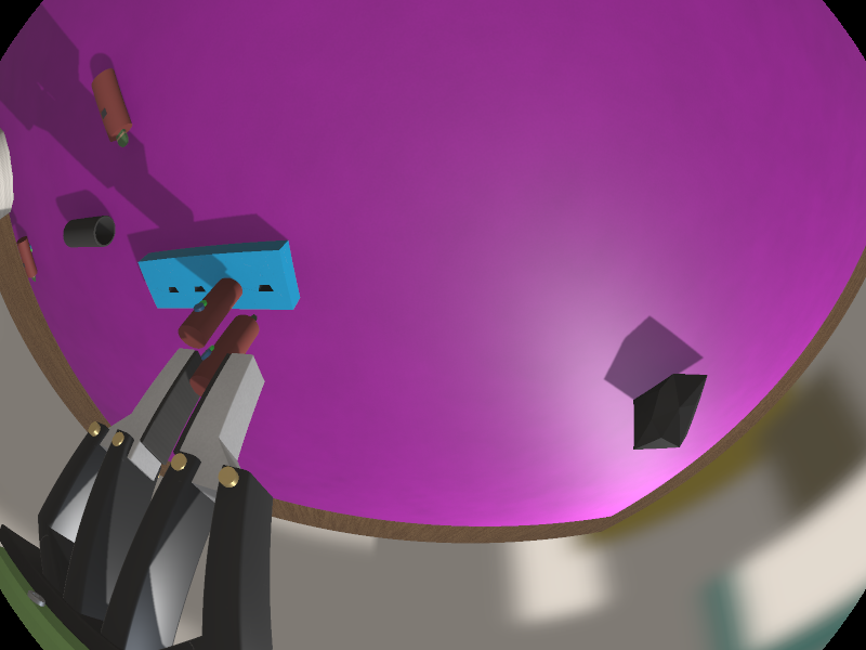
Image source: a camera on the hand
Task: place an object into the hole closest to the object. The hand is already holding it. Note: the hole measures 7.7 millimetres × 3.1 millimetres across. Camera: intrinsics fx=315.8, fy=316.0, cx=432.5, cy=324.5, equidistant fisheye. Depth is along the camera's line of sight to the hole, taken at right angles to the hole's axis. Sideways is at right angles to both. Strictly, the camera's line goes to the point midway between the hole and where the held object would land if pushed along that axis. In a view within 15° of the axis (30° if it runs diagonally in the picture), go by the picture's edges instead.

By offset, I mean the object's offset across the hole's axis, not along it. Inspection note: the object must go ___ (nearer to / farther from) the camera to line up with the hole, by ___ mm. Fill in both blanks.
Nearer to, 5.8 mm
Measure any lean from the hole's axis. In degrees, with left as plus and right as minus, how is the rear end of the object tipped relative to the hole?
+2°
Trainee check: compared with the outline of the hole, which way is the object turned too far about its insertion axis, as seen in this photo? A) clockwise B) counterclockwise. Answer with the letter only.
B
